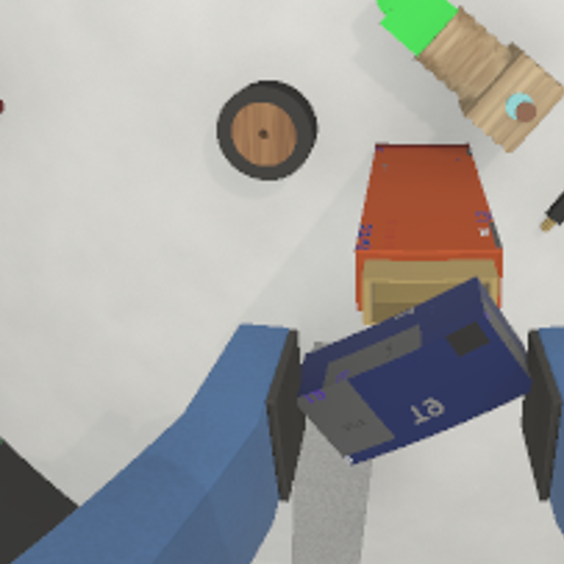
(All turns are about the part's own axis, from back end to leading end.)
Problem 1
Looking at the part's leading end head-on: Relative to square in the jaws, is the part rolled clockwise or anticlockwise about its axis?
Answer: Clockwise
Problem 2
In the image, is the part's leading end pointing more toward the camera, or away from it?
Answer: Away
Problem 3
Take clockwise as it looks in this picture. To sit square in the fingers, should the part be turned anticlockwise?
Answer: No
